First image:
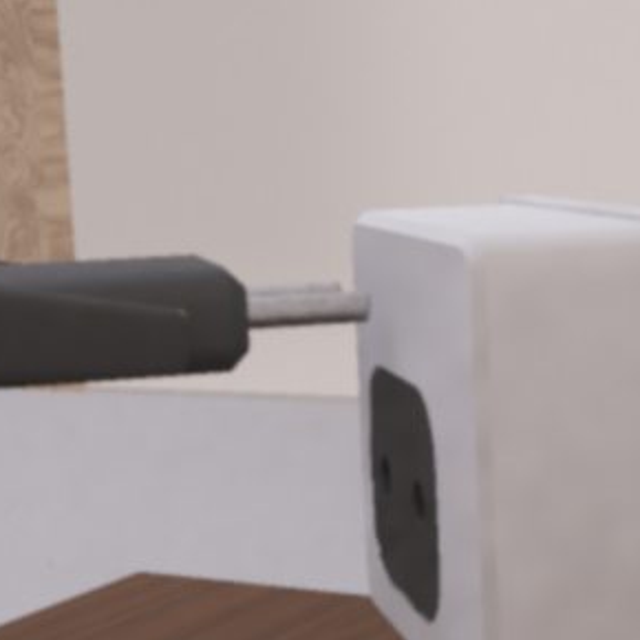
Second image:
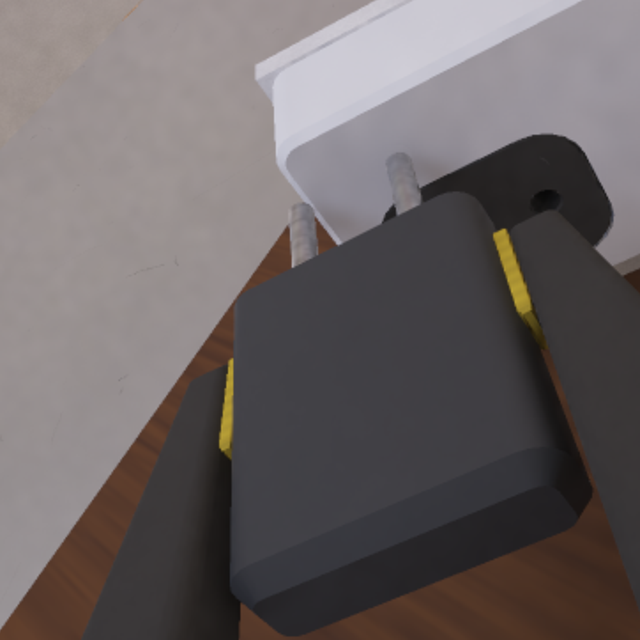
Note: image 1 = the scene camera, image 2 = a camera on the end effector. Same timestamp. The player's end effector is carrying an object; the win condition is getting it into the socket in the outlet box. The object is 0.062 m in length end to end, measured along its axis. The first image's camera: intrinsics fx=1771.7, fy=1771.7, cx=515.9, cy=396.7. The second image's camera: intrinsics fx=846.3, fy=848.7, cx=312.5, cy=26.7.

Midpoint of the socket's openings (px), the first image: (401, 489)
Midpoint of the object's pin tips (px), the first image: (354, 301)
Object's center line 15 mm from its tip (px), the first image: (248, 307)
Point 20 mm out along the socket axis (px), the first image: (253, 503)
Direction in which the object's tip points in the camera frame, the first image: [0.96, -0.08, 0.29]
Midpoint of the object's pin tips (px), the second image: (349, 186)
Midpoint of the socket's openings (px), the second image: (498, 225)
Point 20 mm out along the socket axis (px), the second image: (530, 311)
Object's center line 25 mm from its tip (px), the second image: (367, 298)
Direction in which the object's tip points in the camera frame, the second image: [-0.07, -0.48, 0.88]
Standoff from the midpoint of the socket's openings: 0.16 cm
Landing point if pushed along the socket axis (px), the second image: (348, 180)
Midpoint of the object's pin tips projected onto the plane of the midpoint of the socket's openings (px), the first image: (365, 300)
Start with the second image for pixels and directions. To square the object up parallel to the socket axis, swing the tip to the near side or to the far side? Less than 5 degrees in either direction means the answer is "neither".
neither
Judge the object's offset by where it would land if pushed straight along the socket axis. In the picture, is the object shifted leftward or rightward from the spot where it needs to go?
It's shifted leftward.
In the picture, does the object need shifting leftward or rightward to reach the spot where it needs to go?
It needs shifting rightward.
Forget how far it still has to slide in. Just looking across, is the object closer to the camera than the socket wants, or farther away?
closer
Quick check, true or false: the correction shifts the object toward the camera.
False
